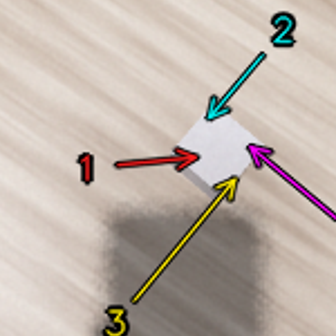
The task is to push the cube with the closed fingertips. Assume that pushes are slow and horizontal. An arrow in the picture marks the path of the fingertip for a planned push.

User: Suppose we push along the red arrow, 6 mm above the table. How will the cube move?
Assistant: It slides along with almost no turn.

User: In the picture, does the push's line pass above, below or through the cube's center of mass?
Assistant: Through it

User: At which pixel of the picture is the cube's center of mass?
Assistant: (214, 154)

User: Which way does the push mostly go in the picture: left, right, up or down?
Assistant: right

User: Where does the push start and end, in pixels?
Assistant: From (117, 165) to (195, 157)
